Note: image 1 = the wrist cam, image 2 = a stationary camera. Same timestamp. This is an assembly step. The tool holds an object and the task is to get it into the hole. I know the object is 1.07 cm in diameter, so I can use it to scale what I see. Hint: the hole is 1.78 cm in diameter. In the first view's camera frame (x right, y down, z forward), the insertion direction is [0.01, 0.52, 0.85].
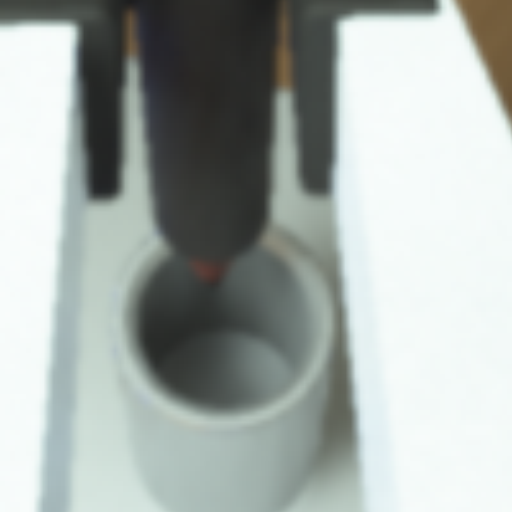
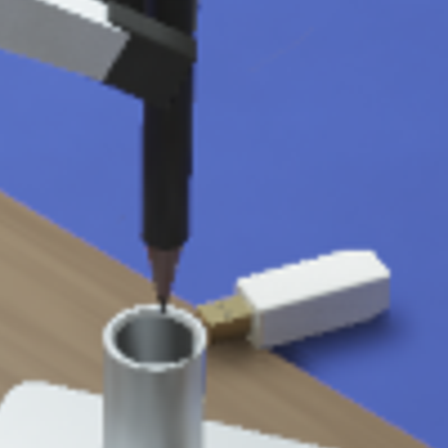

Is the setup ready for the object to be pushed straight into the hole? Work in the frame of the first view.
Yes. It's lined up and straight, so slide it straight in.
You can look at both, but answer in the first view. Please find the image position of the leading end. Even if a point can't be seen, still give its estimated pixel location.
[213, 282]
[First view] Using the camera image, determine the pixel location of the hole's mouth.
[223, 316]
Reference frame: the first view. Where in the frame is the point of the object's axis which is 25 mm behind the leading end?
[211, 187]
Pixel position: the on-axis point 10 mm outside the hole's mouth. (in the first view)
[222, 284]
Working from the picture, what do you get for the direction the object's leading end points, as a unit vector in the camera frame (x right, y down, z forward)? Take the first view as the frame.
[0.01, 0.52, 0.85]
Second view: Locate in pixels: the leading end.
[162, 311]
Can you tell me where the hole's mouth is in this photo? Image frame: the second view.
[155, 336]
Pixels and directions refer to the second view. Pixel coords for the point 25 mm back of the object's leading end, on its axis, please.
[165, 218]
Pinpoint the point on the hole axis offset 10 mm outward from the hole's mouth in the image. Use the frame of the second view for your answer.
[156, 300]
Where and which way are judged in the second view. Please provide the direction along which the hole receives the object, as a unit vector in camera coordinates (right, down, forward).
[-0.03, 0.87, 0.49]
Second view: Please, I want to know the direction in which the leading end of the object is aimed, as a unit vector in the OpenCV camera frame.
[-0.03, 0.87, 0.49]
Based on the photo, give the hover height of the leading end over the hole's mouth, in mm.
6.3
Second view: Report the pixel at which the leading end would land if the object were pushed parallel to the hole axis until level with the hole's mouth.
[162, 334]
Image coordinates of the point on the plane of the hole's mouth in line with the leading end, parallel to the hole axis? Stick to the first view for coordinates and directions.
[213, 302]
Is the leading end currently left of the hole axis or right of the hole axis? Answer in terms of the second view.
Right
